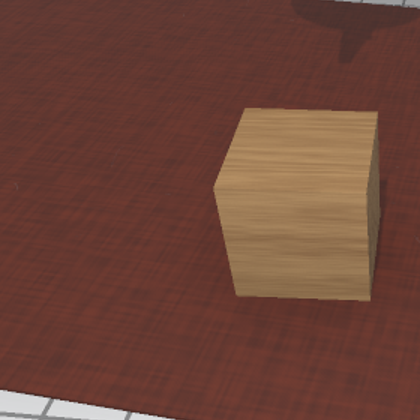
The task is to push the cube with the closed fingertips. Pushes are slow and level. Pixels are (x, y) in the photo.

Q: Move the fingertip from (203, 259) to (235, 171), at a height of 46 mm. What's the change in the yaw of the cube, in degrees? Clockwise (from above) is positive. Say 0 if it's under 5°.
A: 25

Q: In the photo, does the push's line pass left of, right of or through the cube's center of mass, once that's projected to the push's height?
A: Left of it

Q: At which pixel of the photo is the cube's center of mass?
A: (307, 203)

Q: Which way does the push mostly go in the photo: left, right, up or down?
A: up
